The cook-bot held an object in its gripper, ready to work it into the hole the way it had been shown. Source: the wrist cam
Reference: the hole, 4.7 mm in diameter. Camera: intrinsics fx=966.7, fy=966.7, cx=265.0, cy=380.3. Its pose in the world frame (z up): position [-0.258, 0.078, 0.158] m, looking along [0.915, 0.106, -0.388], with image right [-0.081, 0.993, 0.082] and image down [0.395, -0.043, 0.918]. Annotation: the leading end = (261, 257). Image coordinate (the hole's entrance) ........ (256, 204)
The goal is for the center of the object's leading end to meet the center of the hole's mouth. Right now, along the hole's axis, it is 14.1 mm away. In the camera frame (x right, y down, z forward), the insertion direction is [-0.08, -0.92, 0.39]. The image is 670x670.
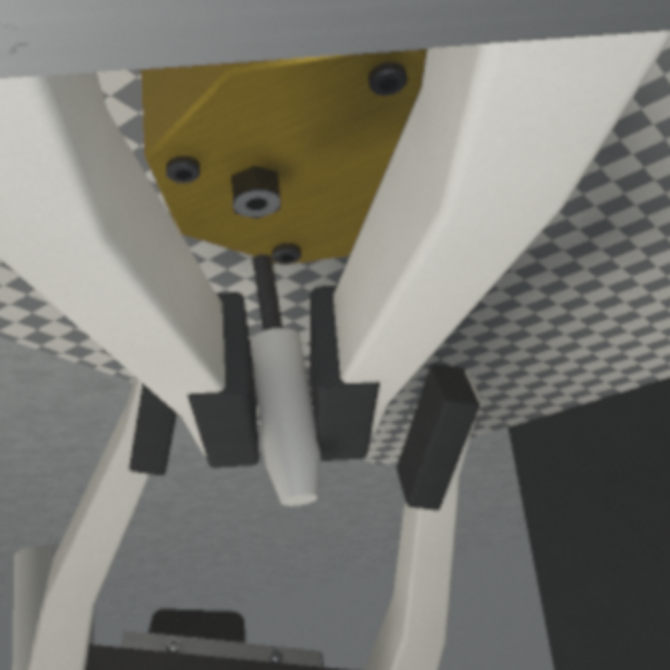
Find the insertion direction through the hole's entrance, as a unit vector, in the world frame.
[0.00, 0.00, -1.00]

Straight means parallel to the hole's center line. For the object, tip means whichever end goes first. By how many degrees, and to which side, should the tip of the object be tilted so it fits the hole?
3° to the right

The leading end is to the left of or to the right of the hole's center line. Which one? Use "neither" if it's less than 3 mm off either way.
neither

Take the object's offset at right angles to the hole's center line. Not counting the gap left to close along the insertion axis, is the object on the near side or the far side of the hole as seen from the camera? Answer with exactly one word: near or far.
near

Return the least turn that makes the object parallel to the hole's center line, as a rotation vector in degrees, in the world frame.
[3, 0, 0]

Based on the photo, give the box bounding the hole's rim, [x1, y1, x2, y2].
[245, 197, 268, 210]

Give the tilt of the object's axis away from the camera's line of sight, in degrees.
60

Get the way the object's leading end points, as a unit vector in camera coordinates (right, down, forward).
[-0.13, -0.91, 0.39]

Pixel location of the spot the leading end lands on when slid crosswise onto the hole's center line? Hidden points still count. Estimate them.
(262, 264)

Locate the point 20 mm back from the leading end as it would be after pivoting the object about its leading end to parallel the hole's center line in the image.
(270, 350)

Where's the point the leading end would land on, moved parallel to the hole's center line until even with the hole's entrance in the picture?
(256, 195)
